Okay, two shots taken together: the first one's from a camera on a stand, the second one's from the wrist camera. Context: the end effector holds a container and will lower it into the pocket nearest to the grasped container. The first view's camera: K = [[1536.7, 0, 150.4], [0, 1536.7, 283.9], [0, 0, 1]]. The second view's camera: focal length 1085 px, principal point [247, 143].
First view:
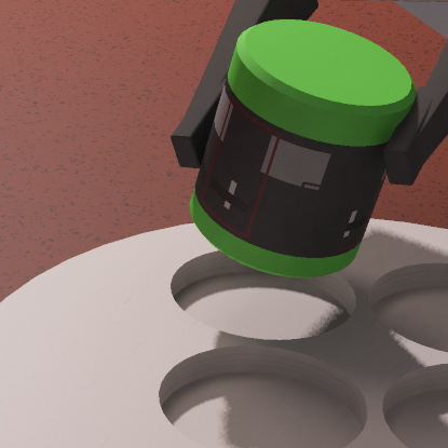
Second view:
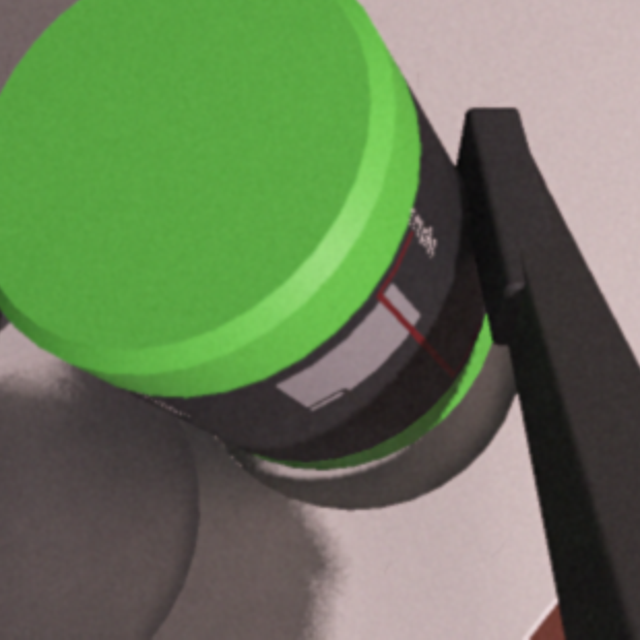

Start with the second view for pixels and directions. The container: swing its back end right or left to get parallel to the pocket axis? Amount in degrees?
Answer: right, 11 degrees
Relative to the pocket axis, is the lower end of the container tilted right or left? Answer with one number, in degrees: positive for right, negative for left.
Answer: 11
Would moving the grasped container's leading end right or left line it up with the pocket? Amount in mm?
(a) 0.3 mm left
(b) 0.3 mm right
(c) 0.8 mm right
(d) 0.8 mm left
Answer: c
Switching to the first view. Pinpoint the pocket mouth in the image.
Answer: [263, 291]
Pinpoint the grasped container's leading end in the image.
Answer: [272, 229]
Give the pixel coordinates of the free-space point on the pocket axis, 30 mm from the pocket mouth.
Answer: [272, 204]
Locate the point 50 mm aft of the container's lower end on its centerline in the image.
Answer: [320, 86]
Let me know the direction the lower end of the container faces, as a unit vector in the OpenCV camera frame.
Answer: [-0.23, 0.80, 0.56]
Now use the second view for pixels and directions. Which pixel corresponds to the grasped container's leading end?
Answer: [331, 297]
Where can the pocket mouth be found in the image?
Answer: [351, 335]
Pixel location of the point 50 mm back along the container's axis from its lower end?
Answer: [191, 164]
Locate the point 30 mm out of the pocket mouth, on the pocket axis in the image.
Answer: [328, 274]
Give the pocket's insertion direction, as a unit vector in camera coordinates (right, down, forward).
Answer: [0.20, 0.45, 0.87]
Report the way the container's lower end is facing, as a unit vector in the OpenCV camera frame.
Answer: [0.39, 0.43, 0.82]
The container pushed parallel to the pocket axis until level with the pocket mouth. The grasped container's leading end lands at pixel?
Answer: [347, 338]
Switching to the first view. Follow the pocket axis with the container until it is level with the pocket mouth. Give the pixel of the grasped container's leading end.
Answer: [265, 291]
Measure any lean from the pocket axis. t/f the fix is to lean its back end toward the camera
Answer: false
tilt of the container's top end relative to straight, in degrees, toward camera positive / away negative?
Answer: +5°
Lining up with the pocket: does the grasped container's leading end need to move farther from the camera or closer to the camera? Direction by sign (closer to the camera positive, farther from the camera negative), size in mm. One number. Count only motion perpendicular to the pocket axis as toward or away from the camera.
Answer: 0.2
